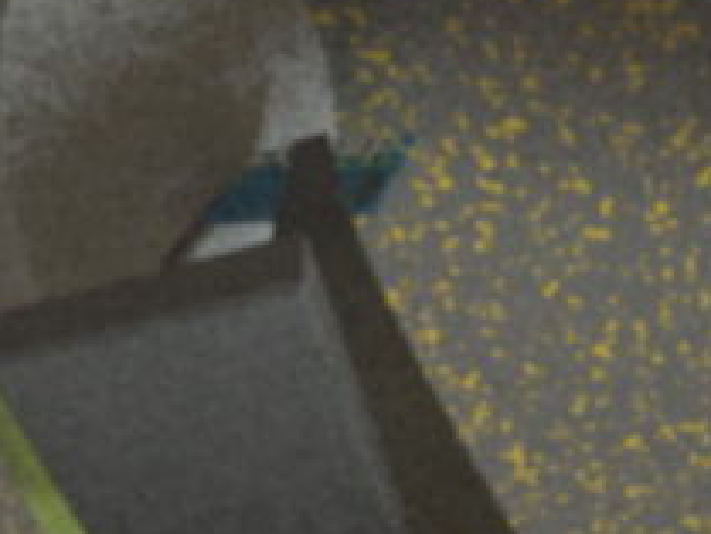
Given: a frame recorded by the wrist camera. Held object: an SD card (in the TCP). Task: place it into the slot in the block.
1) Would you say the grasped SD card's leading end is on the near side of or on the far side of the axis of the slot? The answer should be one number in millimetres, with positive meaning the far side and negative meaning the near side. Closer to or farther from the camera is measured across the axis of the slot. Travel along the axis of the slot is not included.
+13

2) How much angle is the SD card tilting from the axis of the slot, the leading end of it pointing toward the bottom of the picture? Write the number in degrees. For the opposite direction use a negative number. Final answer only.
0

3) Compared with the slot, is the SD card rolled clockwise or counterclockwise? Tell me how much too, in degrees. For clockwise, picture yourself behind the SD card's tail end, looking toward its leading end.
1° counterclockwise

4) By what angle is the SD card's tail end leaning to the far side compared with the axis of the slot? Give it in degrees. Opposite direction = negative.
0

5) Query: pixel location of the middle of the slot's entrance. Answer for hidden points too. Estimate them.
(195, 229)

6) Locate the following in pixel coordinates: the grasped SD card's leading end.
(235, 186)

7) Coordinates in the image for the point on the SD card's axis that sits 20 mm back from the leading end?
(332, 177)

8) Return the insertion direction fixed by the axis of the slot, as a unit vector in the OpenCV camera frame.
[-0.88, 0.12, 0.46]

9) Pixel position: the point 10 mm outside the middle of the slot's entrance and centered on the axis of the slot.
(244, 226)

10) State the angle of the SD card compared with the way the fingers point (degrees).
67

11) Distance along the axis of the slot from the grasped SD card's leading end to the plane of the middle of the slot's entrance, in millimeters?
1 mm

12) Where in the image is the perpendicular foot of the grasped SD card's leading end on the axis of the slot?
(201, 229)

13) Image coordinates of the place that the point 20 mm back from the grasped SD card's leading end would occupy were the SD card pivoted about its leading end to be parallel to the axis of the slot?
(332, 177)

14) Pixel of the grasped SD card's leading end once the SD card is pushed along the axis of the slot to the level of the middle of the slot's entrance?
(230, 187)
